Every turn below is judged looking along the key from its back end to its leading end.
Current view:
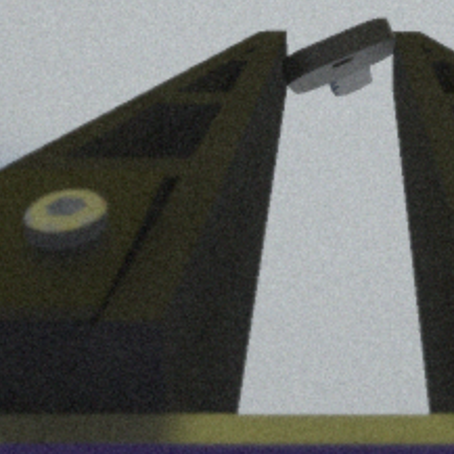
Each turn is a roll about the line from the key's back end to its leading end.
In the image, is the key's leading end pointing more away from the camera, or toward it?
Away
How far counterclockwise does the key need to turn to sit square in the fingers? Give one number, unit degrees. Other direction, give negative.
-23
